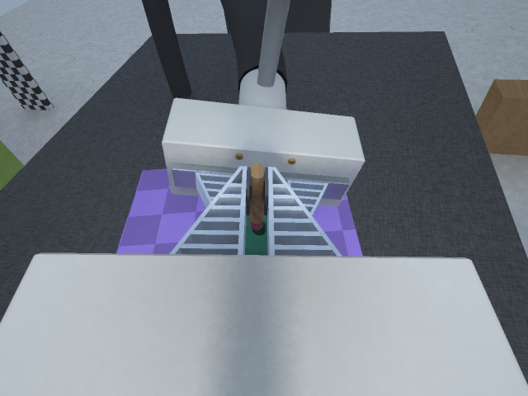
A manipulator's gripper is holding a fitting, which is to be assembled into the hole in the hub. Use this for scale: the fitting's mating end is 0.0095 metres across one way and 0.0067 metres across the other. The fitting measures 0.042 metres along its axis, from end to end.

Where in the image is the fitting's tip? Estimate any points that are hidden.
(256, 223)
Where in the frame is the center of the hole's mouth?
(259, 227)
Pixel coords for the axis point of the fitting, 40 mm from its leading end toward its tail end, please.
(257, 174)
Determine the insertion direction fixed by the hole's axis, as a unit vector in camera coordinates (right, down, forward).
[-0.13, 0.61, 0.78]
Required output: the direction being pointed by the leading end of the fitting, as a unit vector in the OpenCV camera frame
[-0.03, 0.61, 0.79]
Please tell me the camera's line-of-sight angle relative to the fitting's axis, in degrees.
33°
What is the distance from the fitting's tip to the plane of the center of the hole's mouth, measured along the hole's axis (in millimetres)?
8 mm
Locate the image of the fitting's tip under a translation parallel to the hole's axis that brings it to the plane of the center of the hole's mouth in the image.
(255, 231)
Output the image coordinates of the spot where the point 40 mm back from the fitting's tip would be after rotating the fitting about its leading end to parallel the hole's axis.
(266, 174)
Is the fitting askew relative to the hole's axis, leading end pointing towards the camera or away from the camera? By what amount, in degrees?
Away, 1°
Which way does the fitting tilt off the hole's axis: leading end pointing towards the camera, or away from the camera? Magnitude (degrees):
Away, 1°
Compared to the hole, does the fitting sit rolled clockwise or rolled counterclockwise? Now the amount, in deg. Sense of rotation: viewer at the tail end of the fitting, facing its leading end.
0°
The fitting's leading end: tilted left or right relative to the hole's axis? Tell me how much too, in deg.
Right, 6°
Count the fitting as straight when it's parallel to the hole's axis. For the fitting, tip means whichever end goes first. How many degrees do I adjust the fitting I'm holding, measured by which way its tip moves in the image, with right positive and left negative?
-6°
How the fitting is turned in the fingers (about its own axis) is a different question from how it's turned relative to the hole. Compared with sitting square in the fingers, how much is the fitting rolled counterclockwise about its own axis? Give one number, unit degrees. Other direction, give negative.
0
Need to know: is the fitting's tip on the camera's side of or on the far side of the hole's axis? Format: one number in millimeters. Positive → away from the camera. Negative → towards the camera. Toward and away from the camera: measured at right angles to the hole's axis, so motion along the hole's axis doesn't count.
-3
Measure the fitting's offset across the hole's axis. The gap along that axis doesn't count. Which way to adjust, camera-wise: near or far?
Far.
